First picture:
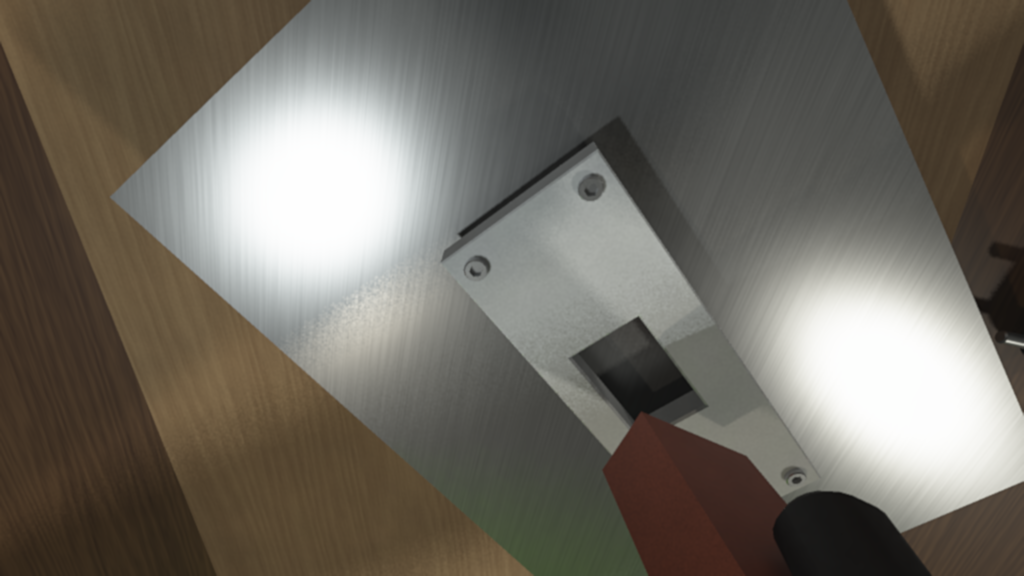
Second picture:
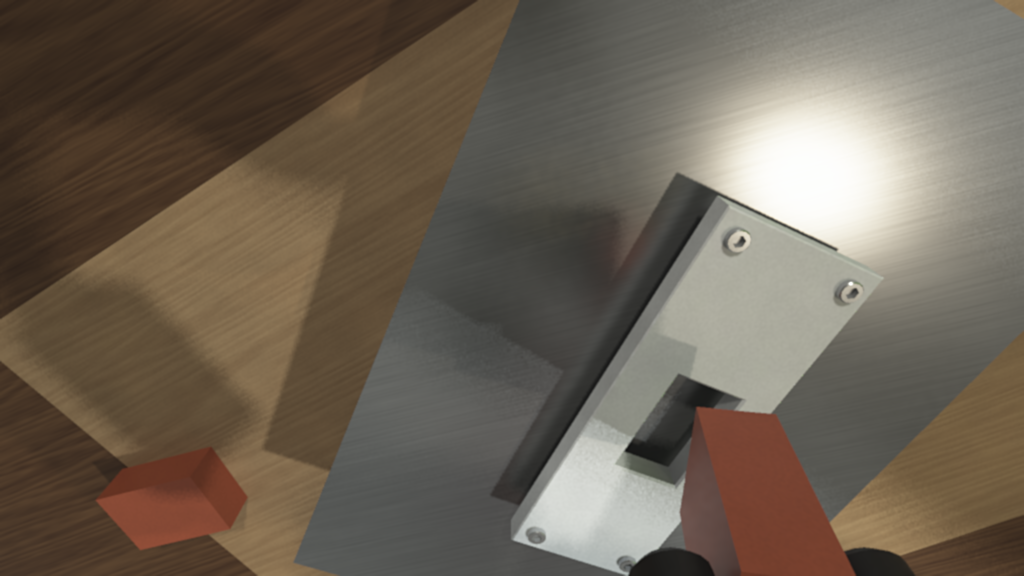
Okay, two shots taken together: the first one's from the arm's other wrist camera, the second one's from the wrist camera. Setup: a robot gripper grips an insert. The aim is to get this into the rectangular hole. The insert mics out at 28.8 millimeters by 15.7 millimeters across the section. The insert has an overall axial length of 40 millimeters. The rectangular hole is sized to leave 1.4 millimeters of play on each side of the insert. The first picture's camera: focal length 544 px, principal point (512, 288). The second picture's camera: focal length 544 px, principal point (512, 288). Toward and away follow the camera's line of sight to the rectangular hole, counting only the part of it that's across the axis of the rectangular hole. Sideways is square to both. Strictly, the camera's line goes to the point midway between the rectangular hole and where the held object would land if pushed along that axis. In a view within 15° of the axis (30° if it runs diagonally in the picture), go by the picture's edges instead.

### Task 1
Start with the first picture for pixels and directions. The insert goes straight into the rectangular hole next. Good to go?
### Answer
No. Swing the insert's rear end 9° to the left and 2° away from the viewer, pivoting on its leading end. Roll it 24° clockwise, as seen from its rear end. Move the insert 1 mm to the left and 9 mm toward the viewer. Then push it straight in.
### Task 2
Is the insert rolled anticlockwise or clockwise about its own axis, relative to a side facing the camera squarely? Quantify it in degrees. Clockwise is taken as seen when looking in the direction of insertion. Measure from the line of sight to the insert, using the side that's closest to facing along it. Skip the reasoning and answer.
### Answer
Anticlockwise, 30°
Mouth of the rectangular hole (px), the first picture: (640, 382)
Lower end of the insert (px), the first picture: (675, 462)
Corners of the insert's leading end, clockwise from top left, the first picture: (641, 411), (746, 455), (706, 509), (602, 470)
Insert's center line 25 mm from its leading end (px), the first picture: (735, 556)
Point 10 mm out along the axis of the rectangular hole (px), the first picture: (649, 409)
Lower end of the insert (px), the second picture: (725, 466)
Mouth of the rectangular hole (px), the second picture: (676, 434)
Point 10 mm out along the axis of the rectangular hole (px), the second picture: (688, 463)
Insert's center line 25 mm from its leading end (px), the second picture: (754, 562)
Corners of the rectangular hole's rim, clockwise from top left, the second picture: (678, 375), (743, 401), (675, 487), (614, 466)
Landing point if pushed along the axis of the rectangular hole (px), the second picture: (698, 410)
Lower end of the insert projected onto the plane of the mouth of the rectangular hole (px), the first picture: (655, 407)
